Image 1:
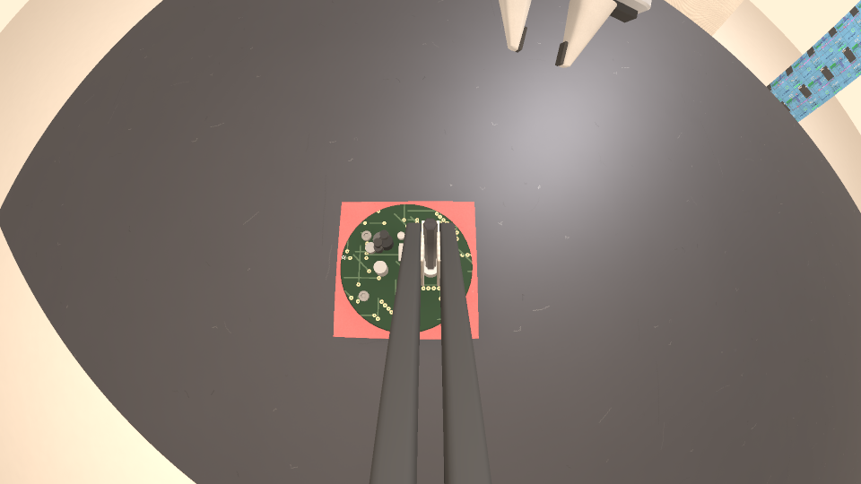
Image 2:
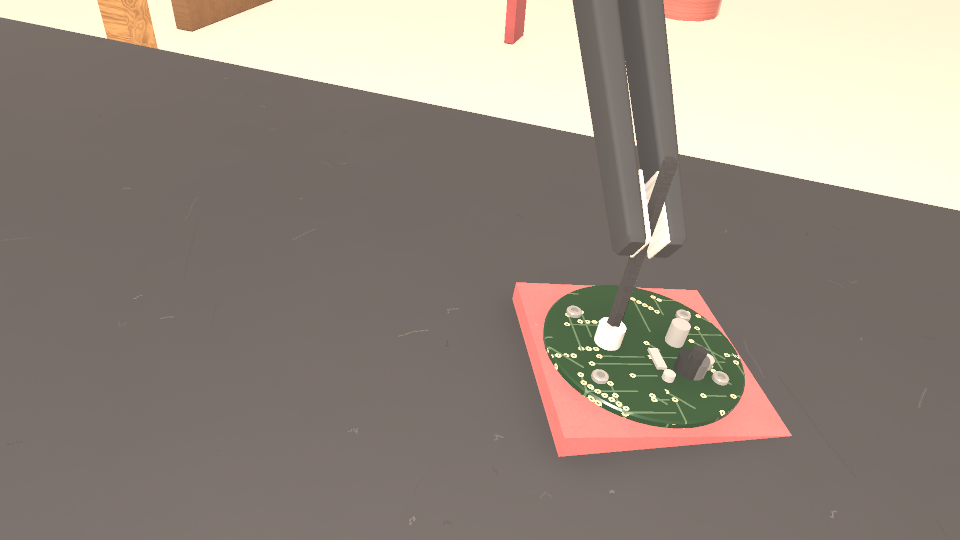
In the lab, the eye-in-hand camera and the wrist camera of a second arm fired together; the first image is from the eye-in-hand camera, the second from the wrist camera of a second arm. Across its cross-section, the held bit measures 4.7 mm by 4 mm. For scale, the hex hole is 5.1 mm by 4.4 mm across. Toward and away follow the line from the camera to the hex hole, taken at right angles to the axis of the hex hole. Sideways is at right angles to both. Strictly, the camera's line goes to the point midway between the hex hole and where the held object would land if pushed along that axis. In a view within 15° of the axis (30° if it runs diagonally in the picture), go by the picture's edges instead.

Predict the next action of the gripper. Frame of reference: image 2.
It's lined up and straight, so guide it straight in.
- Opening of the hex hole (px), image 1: [430, 265]
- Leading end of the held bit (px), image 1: [430, 265]
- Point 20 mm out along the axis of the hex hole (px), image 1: [430, 254]
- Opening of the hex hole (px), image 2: [612, 325]
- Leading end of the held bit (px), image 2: [613, 323]
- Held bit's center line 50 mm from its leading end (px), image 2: [663, 181]
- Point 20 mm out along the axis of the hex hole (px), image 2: [630, 273]
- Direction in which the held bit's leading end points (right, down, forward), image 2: [-0.17, 0.81, 0.56]
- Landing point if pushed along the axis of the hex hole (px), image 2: [612, 325]
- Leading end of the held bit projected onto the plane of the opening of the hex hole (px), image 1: [430, 265]
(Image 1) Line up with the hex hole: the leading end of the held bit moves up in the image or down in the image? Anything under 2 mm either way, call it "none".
none
